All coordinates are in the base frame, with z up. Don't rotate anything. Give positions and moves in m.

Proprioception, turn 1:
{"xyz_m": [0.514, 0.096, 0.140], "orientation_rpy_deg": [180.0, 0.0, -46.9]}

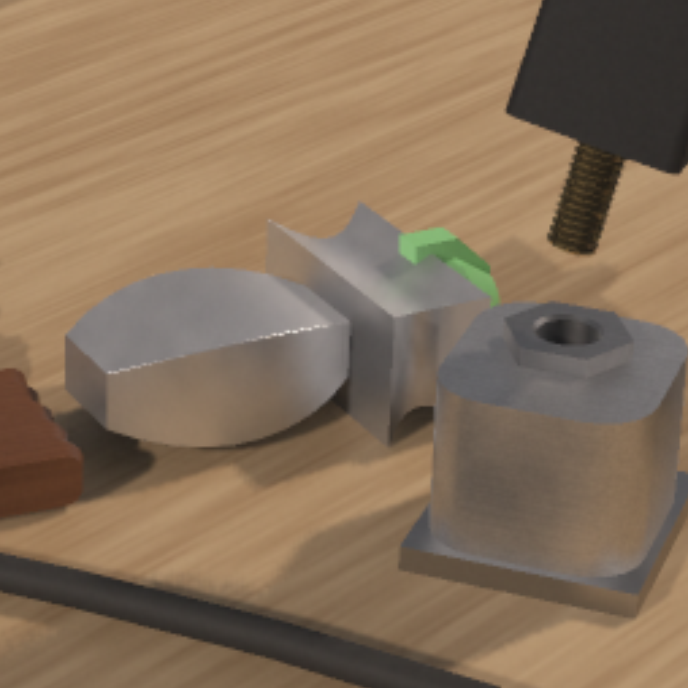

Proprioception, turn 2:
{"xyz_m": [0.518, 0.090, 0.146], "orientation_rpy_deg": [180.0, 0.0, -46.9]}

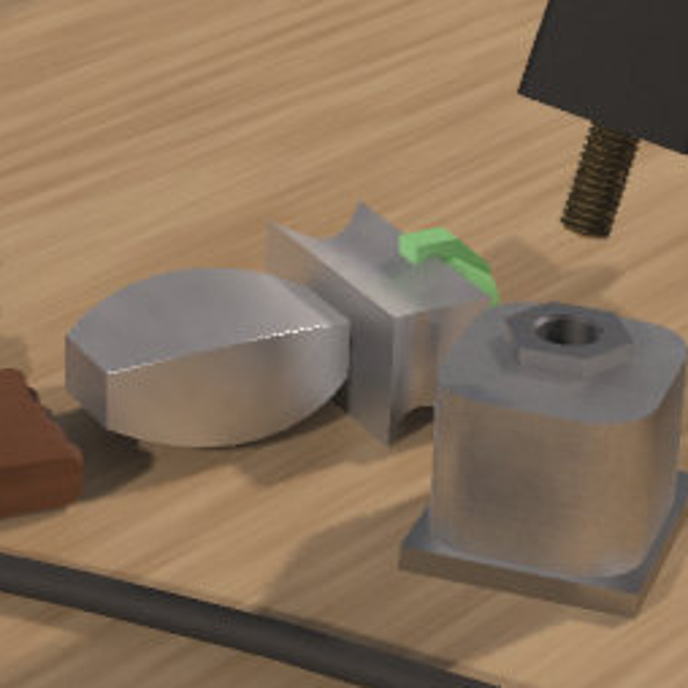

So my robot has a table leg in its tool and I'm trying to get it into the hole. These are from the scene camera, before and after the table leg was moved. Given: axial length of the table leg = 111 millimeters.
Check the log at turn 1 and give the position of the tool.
[0.514, 0.096, 0.140]
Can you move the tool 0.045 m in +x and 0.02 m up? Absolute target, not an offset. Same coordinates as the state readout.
[0.563, 0.090, 0.166]
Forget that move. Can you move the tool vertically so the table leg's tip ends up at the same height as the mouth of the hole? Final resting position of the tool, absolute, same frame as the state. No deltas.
[0.518, 0.090, 0.128]
